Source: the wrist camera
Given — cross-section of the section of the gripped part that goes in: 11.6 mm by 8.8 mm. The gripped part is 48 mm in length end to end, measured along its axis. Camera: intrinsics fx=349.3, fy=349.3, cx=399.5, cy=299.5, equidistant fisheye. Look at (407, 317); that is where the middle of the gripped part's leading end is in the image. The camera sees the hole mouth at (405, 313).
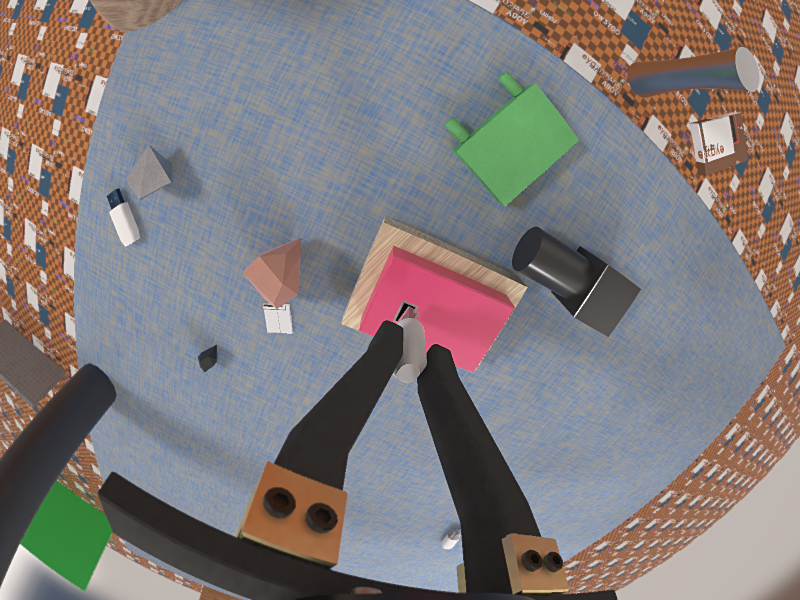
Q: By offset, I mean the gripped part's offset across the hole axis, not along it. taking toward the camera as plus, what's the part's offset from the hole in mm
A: +3.7 mm

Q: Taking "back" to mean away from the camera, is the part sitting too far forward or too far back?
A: too far forward

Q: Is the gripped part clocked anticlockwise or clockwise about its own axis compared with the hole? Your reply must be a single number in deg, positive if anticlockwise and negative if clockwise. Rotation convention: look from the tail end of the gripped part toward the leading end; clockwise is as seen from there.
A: -9.7

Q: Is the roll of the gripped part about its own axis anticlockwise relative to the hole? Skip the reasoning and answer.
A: No

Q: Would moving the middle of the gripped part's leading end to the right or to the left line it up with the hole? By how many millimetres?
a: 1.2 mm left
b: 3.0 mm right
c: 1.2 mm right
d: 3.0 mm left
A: a

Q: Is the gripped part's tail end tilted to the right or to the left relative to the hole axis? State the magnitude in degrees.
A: 1.5° left
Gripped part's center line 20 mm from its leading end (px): (408, 337)
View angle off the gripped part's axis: 27.6°
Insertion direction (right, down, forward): [-0.01, -0.43, 0.90]
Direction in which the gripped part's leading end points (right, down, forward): [0.02, -0.42, 0.91]
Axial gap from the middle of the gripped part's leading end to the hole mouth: 11.3 mm
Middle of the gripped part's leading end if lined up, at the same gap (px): (405, 324)
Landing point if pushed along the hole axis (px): (407, 307)
